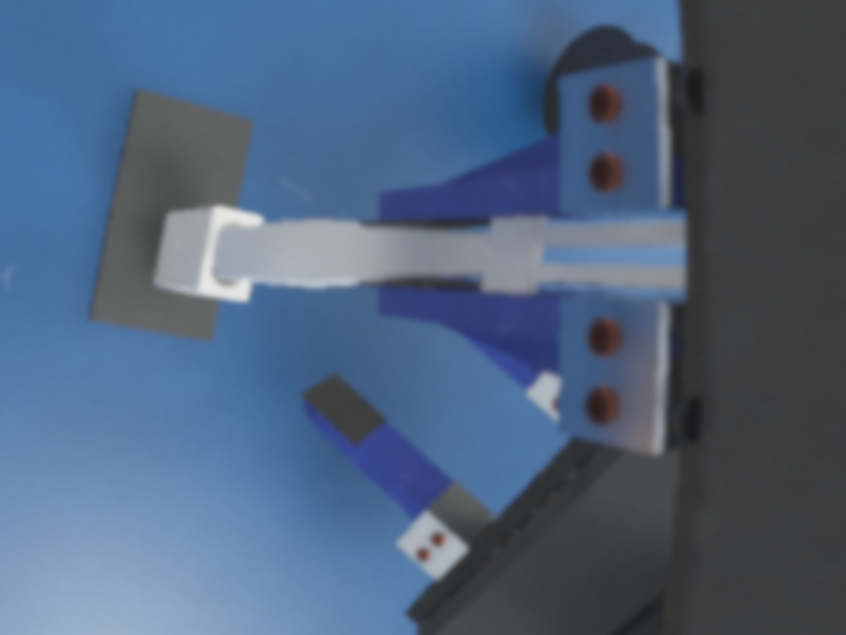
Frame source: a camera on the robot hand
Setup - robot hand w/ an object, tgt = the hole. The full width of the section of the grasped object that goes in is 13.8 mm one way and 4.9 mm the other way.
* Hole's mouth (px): (230, 254)
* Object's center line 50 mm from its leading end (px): (305, 252)
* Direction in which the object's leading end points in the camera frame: [-0.50, 0.00, 0.86]
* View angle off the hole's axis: 22°
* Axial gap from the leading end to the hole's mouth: 4.9 mm
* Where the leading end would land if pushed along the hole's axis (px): (212, 252)
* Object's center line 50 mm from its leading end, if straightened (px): (305, 252)
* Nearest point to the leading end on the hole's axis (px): (237, 254)
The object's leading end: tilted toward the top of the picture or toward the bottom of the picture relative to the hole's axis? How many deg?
0°
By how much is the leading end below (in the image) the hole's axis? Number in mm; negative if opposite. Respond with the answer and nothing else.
-0.5
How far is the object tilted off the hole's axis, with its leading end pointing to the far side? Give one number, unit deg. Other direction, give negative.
0
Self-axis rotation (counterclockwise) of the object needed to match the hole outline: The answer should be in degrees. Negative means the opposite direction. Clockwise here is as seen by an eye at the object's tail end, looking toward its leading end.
0
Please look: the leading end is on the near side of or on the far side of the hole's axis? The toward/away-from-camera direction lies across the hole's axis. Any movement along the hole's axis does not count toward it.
Near side
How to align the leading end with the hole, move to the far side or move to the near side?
Far side
